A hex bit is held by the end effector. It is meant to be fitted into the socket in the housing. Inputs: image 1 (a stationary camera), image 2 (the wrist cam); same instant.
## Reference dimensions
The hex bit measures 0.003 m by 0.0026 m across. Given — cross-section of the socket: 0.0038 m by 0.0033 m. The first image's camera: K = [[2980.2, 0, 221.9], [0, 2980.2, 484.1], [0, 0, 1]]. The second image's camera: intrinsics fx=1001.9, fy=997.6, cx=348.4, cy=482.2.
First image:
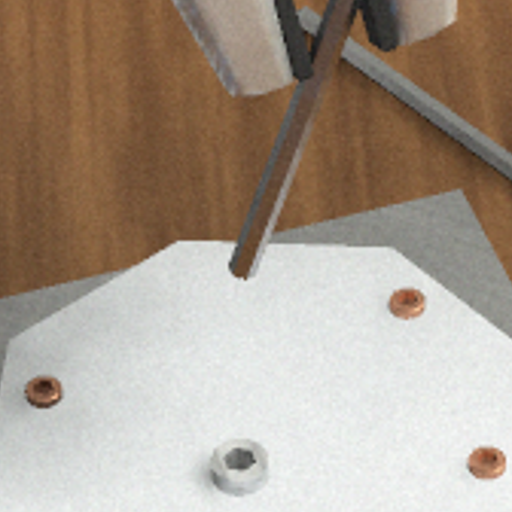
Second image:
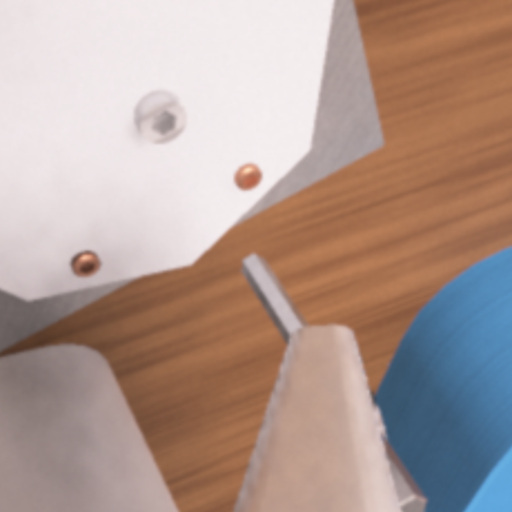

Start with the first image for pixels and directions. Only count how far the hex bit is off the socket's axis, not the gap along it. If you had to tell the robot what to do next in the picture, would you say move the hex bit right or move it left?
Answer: I'd say move it left.
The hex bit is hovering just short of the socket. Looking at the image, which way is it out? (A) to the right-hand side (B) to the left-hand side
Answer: A
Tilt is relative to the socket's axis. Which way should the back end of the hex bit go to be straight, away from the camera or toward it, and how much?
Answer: Toward the camera, 5.7 degrees.
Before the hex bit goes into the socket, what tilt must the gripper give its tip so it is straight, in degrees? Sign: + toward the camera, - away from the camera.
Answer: -5.7°
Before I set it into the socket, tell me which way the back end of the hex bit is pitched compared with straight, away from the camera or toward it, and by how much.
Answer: Away from the camera by 5.7°
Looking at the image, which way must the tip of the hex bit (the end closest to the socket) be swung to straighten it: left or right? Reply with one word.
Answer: right
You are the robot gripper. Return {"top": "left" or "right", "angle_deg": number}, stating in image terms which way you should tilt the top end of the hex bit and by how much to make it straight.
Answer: {"top": "left", "angle_deg": 19.5}
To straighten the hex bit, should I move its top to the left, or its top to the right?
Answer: Top to the left
